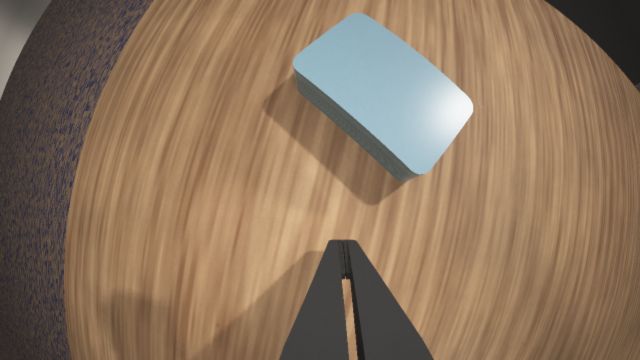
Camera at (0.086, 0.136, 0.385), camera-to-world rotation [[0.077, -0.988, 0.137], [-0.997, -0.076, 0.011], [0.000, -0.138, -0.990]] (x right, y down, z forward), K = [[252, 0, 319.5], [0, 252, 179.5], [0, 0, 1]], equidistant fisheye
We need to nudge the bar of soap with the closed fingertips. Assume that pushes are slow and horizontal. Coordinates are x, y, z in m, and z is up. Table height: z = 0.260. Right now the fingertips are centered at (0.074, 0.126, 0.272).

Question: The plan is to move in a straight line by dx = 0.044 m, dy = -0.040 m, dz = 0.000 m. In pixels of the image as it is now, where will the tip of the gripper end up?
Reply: (428, 153)

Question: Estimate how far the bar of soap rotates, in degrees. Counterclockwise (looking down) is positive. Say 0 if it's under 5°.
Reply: 17
